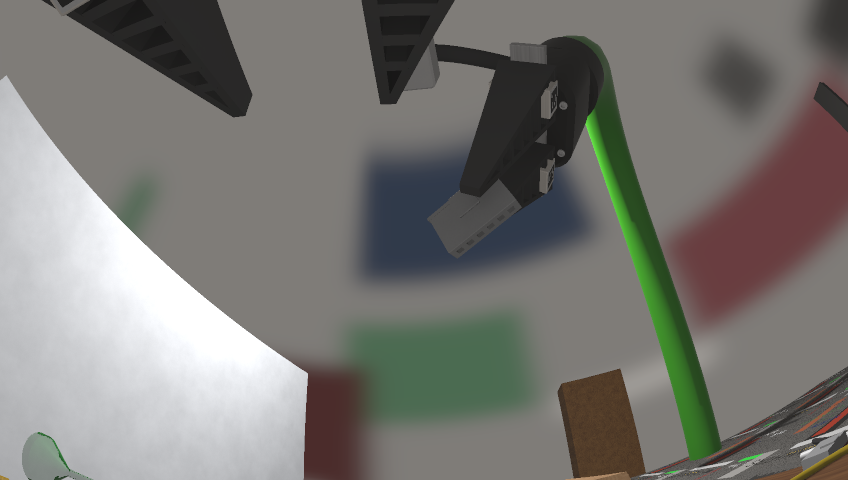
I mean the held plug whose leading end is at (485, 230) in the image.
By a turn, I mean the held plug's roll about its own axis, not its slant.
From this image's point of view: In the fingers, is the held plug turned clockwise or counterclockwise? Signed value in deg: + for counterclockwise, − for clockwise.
28
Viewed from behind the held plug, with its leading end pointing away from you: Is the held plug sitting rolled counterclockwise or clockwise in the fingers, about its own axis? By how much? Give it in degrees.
28° clockwise
